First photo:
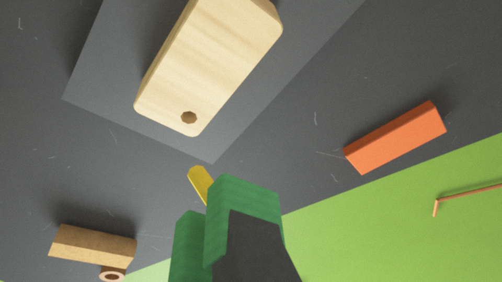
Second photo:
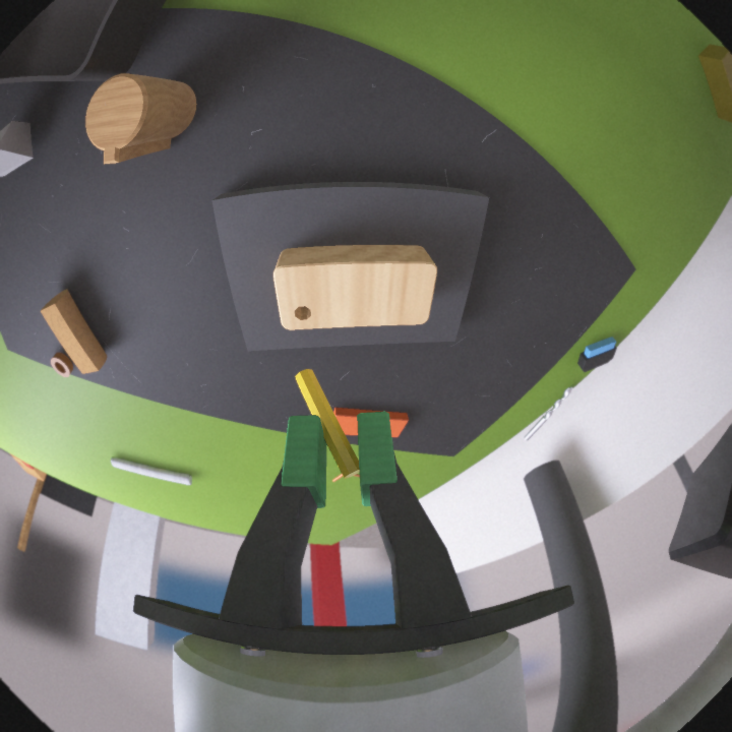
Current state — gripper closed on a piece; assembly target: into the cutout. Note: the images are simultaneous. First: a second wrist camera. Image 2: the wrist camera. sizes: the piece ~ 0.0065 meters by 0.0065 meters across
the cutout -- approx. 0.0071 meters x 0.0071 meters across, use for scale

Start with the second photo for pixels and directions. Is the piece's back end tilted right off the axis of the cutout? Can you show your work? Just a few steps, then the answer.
Leading end at (304, 374)
30 mm back along its center line: (340, 449)
If it were straight, that would be at (301, 448)
The difference has a component of 41.0 px right
At about 3.26 px/mm, that's 41.0 / 3.26 = 12.6 mm
Its back end leans asin(12.6 / 30) = 25° that way, so its leading end points left
So: yes
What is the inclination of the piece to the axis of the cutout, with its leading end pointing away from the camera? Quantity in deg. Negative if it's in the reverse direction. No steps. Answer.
-11
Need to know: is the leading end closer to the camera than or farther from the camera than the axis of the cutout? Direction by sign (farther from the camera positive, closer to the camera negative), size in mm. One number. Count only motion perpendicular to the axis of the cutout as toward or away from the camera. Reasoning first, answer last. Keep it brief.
The second photo: leading end at (304, 374), cutout at (302, 313)
The first photo: leading end at (196, 172), cutout at (188, 117)
Let g be the gap along the axis, d the offset away from the second photo's camera, and s the offset to the right in the second photo
s ≈ 2.6 mm
In the second photo it looks 21.7 mm out along the axis: 0.57 g + 0.82 d - 0.01 s = 21.7
In the first photo it looks 4.8 mm across the axis (right is positive): 0.82 d + 0.57 s = 4.8
Solving: g = 32.3 mm, d = 4.0 mm
So: 4.0
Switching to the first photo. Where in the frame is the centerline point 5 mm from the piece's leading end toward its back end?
(201, 180)
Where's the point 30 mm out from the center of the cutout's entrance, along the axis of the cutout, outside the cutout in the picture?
(183, 166)
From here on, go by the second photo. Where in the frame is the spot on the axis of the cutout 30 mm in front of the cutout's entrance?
(297, 361)
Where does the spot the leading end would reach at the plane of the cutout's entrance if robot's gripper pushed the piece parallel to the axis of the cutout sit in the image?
(307, 321)
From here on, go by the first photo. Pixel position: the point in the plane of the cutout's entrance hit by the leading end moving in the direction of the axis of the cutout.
(199, 119)
